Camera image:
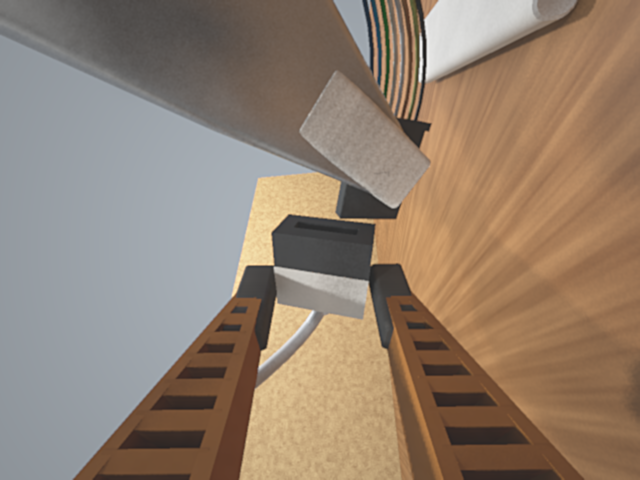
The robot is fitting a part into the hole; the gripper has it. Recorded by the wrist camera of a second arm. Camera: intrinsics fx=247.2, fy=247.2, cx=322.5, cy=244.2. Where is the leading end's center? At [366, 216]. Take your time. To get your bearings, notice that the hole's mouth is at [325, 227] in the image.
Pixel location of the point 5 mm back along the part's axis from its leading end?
[370, 200]

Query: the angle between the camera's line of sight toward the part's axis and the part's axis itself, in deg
68

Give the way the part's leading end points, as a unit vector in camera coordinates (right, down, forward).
[-0.15, 0.85, 0.50]

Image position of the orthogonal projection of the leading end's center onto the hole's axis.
[326, 217]

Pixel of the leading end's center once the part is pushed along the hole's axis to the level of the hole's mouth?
[364, 226]

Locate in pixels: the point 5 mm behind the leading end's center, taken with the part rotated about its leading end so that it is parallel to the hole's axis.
[368, 200]

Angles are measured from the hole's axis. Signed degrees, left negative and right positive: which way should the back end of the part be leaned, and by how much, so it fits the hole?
-7°

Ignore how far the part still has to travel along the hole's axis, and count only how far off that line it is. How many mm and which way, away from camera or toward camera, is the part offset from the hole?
3 mm away from the camera.

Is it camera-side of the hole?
No.

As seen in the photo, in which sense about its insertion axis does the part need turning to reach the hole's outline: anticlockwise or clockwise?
clockwise

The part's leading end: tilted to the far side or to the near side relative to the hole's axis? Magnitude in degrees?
1 degree to the far side

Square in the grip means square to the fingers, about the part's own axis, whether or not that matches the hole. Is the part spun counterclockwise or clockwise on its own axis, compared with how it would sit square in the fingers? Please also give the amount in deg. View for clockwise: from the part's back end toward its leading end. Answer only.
0 degrees

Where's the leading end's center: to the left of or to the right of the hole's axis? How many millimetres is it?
12 mm right

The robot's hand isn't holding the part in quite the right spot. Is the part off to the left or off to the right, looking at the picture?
It's off to the right.
